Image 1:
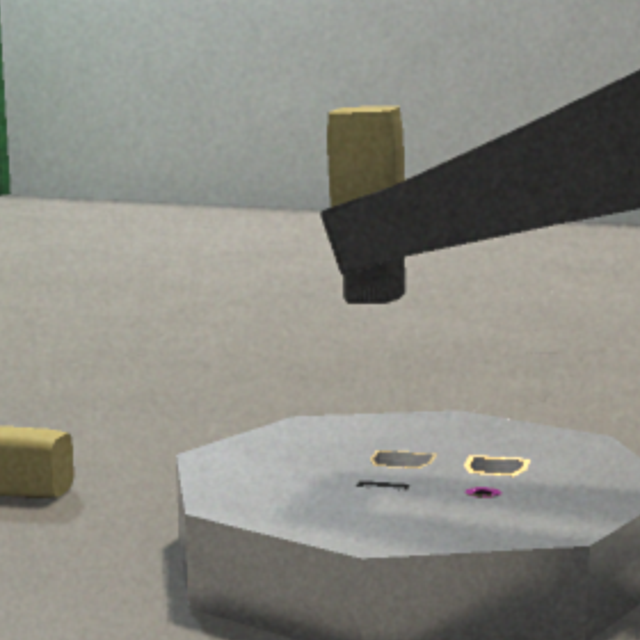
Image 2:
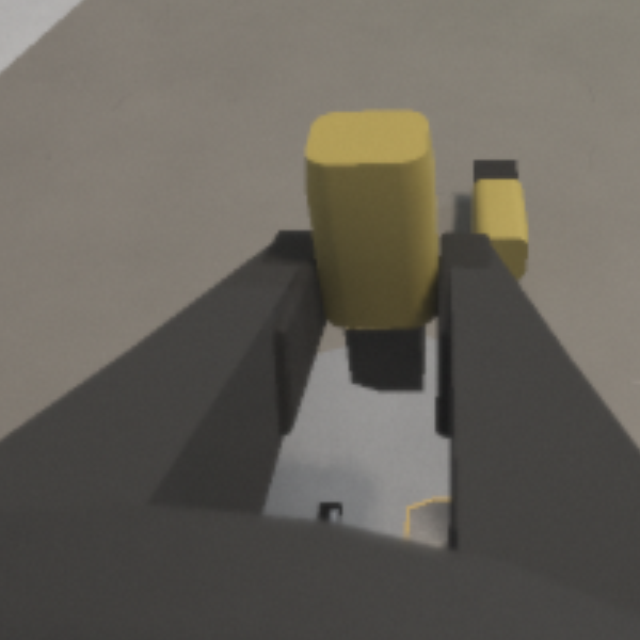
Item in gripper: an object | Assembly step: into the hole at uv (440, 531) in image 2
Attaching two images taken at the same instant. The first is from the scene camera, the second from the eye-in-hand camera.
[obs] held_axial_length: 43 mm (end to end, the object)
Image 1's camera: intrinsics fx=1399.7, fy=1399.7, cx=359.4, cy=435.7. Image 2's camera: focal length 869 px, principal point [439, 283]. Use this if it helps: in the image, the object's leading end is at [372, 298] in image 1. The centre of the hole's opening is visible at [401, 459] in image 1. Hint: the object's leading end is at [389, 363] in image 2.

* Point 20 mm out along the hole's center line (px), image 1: [402, 380]
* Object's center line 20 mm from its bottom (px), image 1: [368, 213]
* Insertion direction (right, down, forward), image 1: [0.00, 0.96, 0.26]
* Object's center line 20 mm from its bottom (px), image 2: [380, 270]
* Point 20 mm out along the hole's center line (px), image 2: [442, 469]
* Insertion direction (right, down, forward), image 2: [-0.01, 0.75, 0.66]
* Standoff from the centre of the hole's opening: 41.6 mm
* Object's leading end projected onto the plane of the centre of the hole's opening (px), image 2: [395, 506]
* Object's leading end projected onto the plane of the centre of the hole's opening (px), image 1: [371, 468]
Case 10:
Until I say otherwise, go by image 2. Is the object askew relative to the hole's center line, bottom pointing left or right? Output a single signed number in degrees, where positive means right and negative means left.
2
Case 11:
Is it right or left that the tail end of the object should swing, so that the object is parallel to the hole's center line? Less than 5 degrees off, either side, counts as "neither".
neither
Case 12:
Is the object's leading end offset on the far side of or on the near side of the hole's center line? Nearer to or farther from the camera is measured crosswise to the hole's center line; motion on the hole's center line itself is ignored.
Far side
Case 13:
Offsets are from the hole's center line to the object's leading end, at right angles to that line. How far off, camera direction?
5.9 mm too far from the camera.
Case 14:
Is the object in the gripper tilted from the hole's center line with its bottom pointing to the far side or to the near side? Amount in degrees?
3 degrees to the near side
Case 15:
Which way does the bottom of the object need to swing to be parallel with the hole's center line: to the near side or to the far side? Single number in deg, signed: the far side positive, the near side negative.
3
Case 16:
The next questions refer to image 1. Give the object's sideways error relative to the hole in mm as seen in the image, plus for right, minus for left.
-7.3 mm
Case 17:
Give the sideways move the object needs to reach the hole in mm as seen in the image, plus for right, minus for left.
+7.3 mm
